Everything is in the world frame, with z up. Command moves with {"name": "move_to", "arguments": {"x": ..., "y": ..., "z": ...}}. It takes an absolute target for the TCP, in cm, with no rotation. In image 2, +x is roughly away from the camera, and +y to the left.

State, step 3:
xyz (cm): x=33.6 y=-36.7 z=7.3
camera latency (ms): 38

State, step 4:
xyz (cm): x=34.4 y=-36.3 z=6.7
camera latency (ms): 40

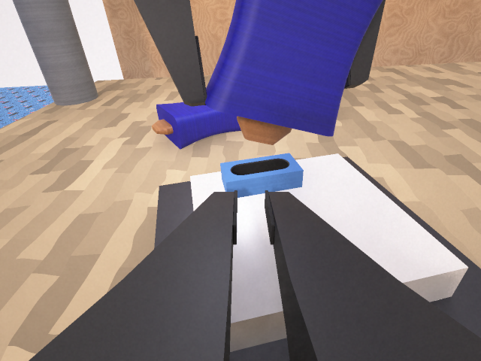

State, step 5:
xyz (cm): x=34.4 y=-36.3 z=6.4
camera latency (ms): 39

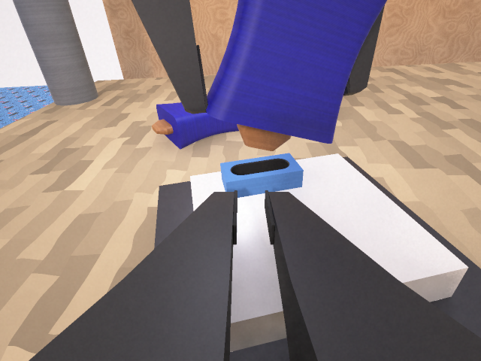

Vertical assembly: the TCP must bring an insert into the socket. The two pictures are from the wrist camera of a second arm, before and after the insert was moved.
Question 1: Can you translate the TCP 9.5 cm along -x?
{"name": "move_to", "arguments": {"x": 24.9, "y": -36.3, "z": 6.4}}
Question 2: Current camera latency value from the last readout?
39 ms
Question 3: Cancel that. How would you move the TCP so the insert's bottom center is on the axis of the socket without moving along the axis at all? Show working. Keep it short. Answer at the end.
Now at x=34.4 y=-36.3 z=6.4
Move by x=-0.3 y=0.0 z=0.0
x: 34.4 - 0.3 = 34.1
y: -36.3 + 0.0 = -36.3
z: 6.4 + 0.0 = 6.4
Answer: {"name": "move_to", "arguments": {"x": 34.1, "y": -36.3, "z": 6.4}}
